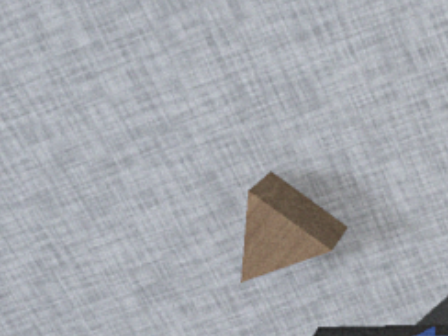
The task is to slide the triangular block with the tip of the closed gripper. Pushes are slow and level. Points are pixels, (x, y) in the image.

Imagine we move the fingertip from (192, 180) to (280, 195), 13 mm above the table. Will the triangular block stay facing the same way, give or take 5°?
No.
